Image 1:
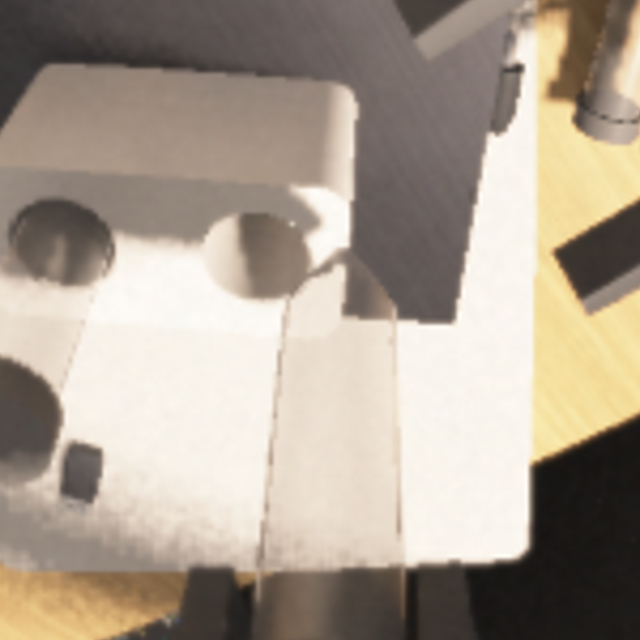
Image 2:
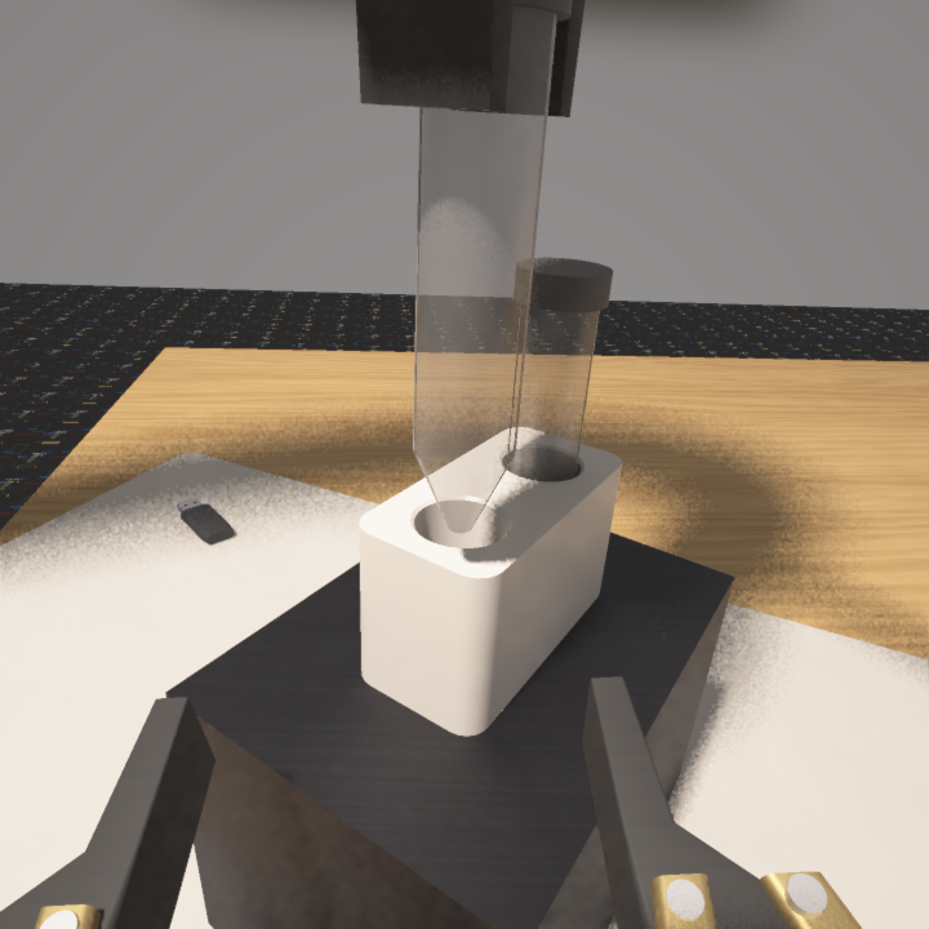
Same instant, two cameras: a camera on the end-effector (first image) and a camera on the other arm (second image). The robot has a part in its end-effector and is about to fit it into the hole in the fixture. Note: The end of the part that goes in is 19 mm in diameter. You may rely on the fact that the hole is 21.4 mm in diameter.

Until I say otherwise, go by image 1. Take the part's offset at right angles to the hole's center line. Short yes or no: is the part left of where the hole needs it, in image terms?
No
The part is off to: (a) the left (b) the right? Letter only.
b
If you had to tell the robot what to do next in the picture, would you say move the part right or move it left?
I'd say move it left.
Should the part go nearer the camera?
No
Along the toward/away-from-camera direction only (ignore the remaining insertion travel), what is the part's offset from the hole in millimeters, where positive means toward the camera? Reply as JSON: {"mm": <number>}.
{"mm": 11.0}
